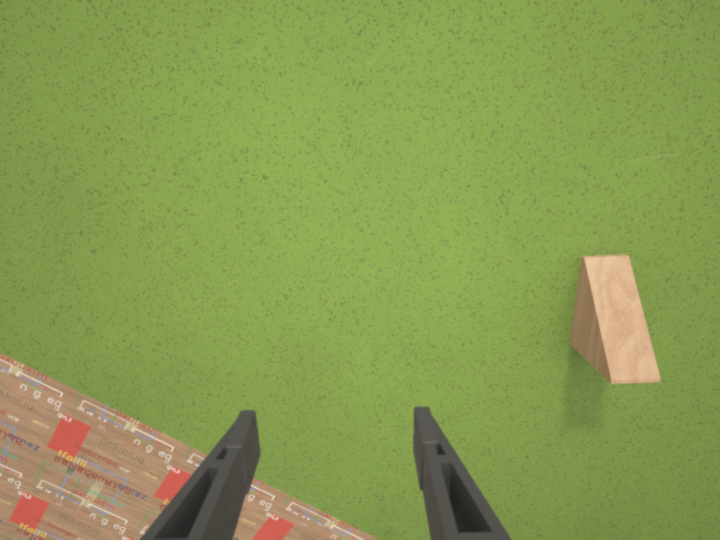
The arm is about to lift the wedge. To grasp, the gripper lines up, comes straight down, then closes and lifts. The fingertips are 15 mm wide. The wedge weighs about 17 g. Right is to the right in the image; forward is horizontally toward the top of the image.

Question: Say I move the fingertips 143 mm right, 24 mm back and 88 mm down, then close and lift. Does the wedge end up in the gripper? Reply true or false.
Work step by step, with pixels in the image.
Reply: Open fingertips: (552, 358) and (645, 355)
Their height above the table: 9 mm
Way in: clear.
The fingers overlap it by 32 mm from their tips.
Width at the pads: 22 mm
Once gripped, the pads press on it head-on.
Weight: about 17 g
Center of mass: (609, 323), 18 mm horizontally from the middle of where it's gripped
The pads can hold that.
Answer: true
